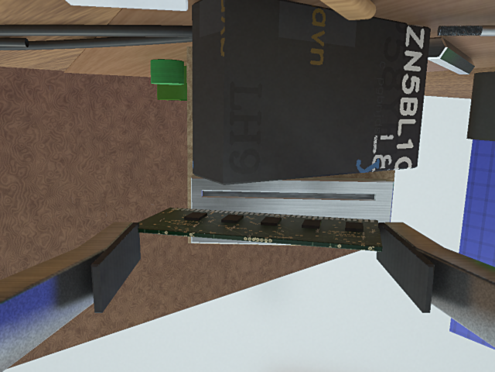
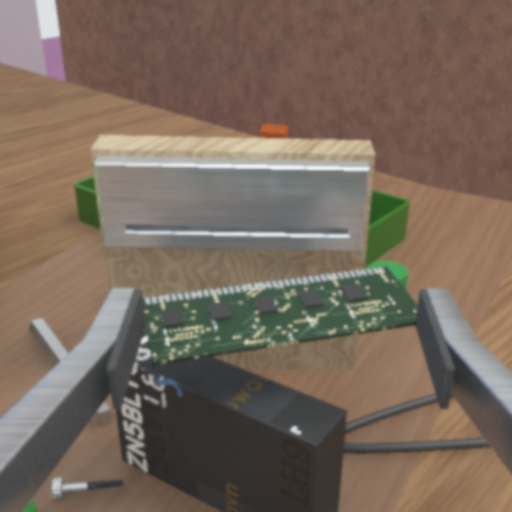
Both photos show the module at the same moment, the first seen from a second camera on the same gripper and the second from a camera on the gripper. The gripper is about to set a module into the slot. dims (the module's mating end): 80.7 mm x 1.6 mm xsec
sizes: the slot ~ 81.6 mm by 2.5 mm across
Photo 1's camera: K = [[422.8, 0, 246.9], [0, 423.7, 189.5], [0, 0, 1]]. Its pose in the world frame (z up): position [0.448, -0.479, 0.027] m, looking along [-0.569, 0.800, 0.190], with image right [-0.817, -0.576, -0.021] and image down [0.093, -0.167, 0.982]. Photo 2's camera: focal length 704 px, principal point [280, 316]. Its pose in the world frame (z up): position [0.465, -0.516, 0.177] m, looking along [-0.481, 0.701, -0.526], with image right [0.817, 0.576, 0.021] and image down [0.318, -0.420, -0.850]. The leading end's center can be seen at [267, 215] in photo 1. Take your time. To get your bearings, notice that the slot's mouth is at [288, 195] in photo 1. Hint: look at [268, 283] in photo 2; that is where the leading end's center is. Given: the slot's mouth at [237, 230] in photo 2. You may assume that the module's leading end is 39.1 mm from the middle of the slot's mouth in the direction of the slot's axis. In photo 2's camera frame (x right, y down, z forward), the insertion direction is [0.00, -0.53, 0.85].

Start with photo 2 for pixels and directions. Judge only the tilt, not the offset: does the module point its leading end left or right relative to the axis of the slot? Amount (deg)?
14.8° left
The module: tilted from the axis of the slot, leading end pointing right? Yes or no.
No
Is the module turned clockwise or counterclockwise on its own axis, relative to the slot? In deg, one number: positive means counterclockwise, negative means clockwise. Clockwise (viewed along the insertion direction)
1.2
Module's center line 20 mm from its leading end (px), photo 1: [255, 228]
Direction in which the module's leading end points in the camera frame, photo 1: [0.25, -0.16, 0.95]
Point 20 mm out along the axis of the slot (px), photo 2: [234, 255]
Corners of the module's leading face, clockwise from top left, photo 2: [146, 297], [381, 266], [381, 270], [146, 301]
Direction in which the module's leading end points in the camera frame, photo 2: [-0.25, -0.53, 0.81]
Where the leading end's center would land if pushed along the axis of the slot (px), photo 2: [269, 231]
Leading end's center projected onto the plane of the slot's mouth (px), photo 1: [263, 194]
